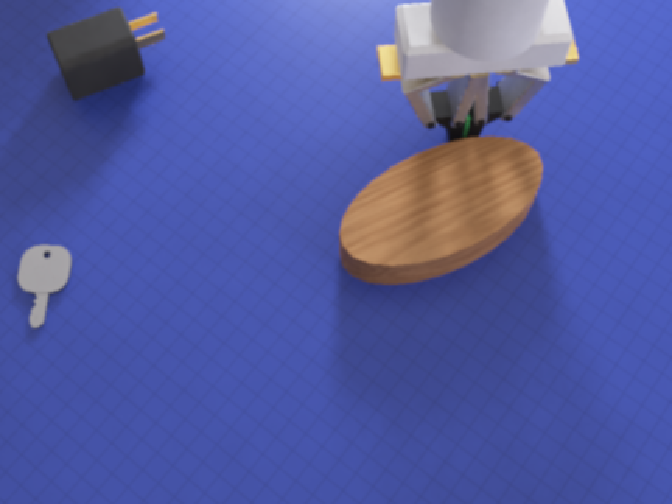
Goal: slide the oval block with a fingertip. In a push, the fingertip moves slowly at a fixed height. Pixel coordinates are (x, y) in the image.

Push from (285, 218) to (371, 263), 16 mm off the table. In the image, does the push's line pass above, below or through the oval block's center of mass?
Below it

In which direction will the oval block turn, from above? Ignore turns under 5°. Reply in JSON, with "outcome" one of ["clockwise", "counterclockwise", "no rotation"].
{"outcome": "counterclockwise"}
